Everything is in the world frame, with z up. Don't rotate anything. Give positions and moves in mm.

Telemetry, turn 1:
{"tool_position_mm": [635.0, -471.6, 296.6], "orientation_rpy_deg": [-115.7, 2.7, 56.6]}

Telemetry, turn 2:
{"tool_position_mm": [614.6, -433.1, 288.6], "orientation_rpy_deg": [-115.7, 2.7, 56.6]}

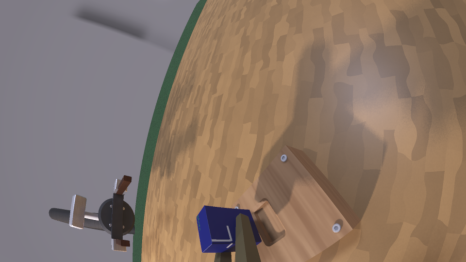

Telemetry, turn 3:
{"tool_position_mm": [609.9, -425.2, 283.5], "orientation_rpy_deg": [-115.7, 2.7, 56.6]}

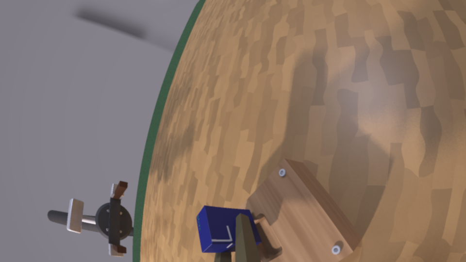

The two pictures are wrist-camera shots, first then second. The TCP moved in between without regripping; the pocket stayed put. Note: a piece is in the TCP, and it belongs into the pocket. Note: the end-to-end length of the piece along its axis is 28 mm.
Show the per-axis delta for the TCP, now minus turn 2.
[-4.7, 7.9, -5.1]
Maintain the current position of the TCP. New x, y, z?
[609.9, -425.2, 283.5]
